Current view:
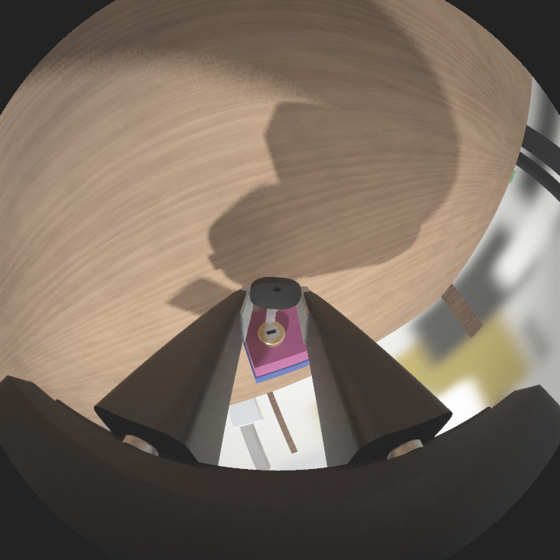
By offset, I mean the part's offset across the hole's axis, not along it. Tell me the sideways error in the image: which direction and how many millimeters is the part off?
Left, 1.2 mm

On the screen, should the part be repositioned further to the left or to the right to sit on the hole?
It should be repositioned further to the right.

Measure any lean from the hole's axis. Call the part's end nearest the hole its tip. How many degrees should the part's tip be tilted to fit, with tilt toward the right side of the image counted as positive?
3°

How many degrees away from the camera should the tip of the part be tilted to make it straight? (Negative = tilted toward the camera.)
-6°

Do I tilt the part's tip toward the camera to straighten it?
Yes.
